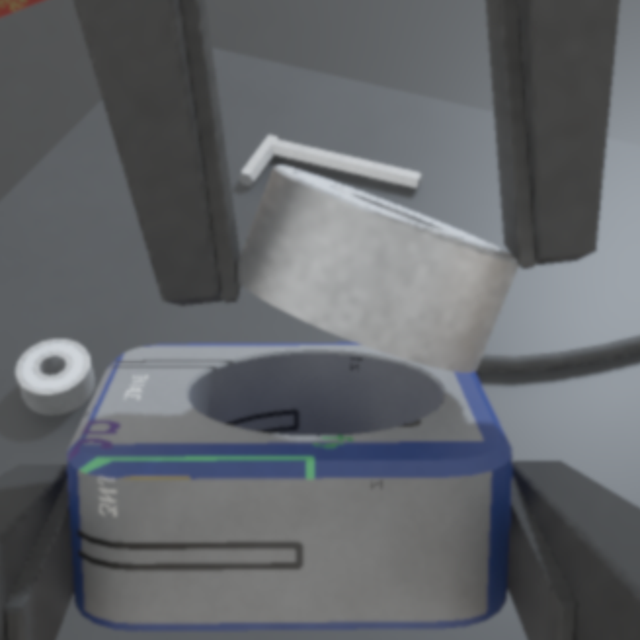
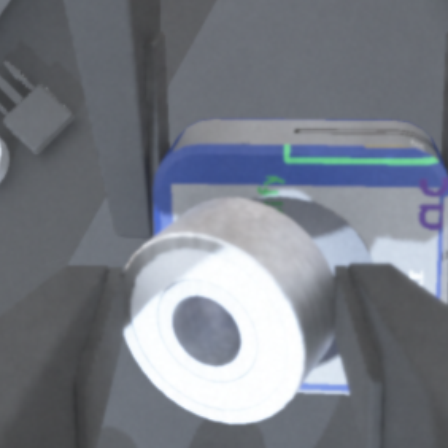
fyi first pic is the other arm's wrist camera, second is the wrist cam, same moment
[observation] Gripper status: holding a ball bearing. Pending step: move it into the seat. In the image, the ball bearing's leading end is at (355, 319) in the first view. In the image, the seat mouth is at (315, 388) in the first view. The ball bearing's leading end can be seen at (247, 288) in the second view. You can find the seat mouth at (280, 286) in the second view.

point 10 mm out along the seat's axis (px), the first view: (315, 296)
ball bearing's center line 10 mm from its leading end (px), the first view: (391, 226)
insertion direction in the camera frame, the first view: [0.00, 0.97, 0.23]
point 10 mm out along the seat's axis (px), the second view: (276, 317)
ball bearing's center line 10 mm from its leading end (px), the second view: (212, 325)
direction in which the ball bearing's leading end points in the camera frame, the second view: [0.45, -0.31, 0.84]
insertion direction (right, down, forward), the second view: [0.11, -0.24, 0.96]
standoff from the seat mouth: 9 mm
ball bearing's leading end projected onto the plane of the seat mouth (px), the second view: (253, 263)
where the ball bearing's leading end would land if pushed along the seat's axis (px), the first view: (354, 398)
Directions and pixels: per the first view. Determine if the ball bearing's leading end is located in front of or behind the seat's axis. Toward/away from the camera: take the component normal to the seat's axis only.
in front
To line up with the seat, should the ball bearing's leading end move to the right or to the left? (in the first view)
left
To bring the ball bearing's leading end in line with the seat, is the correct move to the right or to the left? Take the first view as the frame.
left
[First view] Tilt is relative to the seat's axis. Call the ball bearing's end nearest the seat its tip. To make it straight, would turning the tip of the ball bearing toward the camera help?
No
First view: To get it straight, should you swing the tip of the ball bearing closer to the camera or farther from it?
farther
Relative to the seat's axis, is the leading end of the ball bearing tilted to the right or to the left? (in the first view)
left
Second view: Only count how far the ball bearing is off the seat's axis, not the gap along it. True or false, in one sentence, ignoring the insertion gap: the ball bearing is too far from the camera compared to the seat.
False, it is not too far from the camera.
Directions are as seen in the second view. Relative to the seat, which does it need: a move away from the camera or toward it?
away
